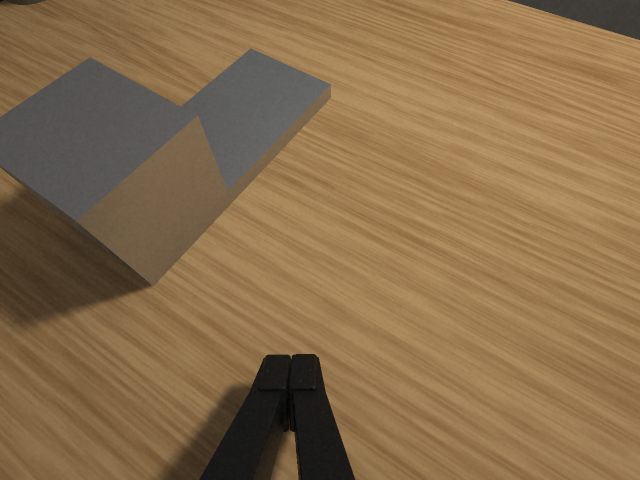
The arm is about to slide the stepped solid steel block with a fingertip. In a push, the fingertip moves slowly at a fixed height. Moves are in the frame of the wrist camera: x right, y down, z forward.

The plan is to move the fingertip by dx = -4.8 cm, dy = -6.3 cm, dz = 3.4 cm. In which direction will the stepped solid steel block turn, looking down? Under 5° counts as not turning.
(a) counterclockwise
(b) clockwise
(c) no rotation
c

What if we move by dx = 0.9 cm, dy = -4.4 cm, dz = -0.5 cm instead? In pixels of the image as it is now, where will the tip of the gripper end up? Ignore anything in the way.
[317, 243]
